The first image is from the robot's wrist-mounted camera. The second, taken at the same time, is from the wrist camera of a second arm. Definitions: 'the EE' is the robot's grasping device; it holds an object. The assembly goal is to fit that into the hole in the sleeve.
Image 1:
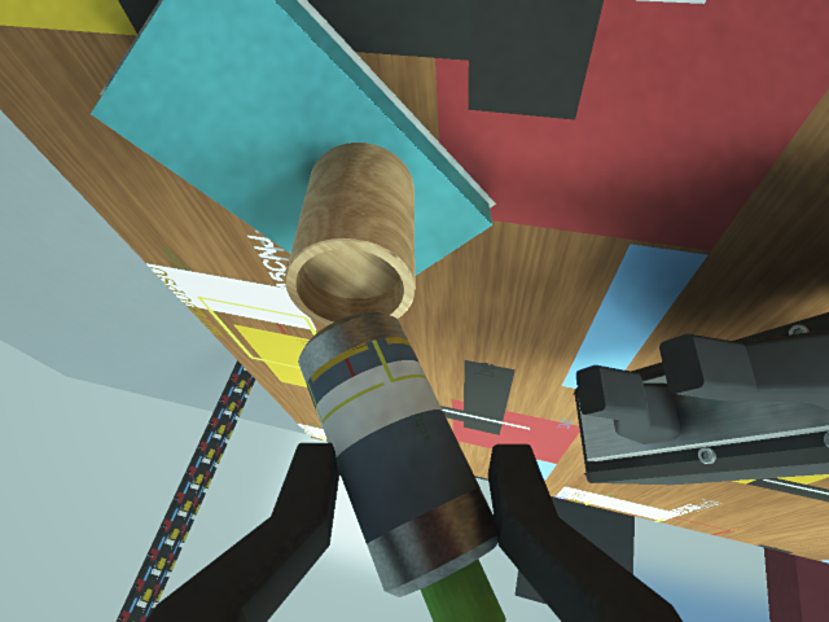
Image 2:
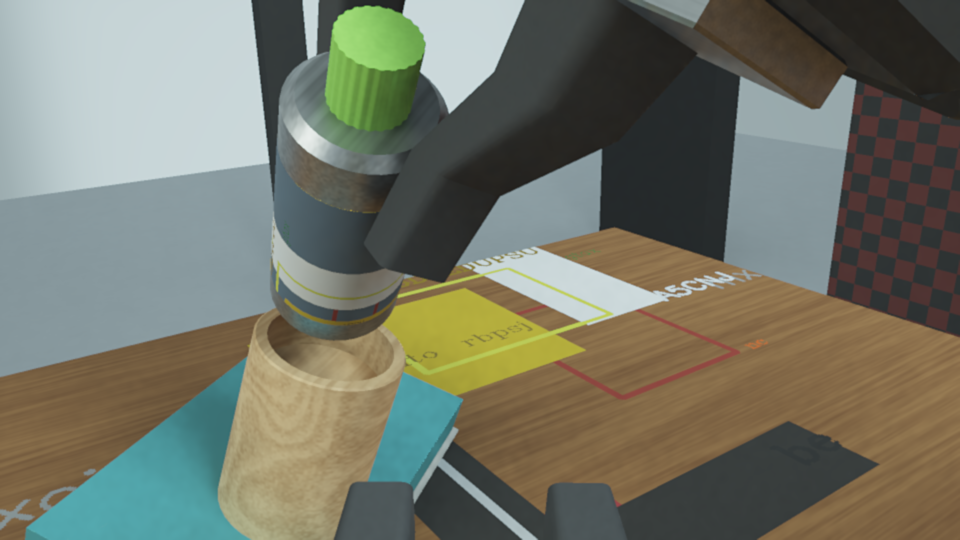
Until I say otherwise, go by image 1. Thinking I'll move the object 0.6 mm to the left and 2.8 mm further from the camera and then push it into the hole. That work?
No. That move goes the wrong way. Swing the object's back end 27° to the left and 13° nearer to the camera, pivoting on its leading end. Move the object 0.6 mm to the left and 2.8 mm nearer to the camera. Then push it straight in.
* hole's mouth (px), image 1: [350, 290]
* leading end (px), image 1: [347, 337]
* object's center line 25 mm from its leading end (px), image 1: [388, 431]
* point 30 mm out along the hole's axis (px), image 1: [338, 388]
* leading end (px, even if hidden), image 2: [334, 289]
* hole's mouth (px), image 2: [332, 342]
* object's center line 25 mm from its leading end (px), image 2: [347, 218]
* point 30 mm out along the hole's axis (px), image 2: [365, 219]
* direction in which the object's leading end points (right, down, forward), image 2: [-0.24, 0.54, 0.80]
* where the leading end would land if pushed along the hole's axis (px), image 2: [319, 343]
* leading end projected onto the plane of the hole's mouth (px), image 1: [351, 297]
